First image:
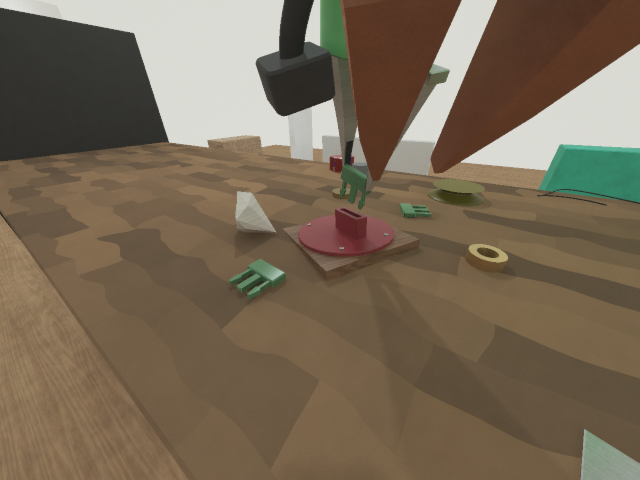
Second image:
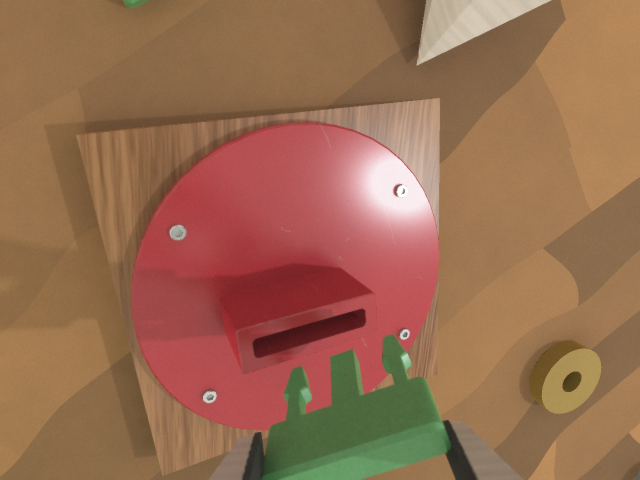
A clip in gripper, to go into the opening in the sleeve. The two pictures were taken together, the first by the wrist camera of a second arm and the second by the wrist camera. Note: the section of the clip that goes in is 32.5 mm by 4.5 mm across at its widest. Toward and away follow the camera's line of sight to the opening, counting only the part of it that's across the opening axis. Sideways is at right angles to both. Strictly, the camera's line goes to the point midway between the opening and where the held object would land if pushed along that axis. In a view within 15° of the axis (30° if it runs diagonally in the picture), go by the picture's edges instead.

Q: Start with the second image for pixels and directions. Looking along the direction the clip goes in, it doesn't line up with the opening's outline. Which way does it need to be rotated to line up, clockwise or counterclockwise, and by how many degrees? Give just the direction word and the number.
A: clockwise 17.4
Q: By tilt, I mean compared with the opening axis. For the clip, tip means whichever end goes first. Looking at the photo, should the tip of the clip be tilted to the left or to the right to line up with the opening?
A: To the left.
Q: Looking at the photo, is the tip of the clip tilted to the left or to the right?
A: To the right.
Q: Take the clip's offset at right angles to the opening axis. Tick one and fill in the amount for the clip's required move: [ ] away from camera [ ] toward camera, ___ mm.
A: Toward camera, 6.2 mm
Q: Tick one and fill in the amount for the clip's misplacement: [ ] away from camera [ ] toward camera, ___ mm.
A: Away from camera, 6.2 mm
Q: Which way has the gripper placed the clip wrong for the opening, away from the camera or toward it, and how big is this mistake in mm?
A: Away from the camera, 6.2 mm.
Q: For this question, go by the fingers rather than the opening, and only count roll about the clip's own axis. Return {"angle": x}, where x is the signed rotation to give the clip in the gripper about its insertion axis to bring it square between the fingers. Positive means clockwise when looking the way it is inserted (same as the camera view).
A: {"angle": 17.0}
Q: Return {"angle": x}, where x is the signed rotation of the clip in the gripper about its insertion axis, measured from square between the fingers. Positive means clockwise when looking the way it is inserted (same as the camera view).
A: {"angle": -17.0}
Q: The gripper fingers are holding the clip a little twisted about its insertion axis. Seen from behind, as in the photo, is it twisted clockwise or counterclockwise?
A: Counterclockwise
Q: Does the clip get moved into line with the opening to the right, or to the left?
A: left
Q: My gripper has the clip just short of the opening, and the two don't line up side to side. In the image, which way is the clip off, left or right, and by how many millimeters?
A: Right, 2.1 mm
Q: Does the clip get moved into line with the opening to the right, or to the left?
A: left
